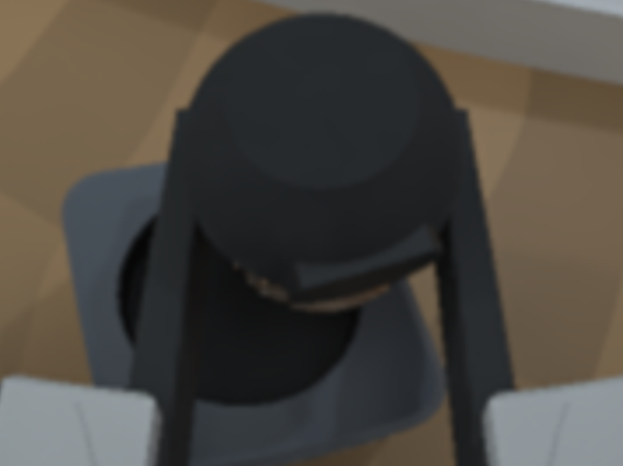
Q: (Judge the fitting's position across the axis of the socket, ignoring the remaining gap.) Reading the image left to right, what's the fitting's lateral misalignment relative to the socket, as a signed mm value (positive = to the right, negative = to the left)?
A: +10 mm

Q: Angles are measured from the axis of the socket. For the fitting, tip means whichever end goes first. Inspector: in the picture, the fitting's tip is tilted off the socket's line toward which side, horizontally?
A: Right

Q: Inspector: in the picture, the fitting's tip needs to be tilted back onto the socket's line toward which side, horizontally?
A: Left

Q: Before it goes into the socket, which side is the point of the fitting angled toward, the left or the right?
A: It's angled toward the right.

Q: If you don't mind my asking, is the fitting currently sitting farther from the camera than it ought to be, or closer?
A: farther

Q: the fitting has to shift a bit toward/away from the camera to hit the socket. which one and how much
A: toward, 13 mm

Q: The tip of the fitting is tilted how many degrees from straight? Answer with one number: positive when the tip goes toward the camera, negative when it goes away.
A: -3.0°
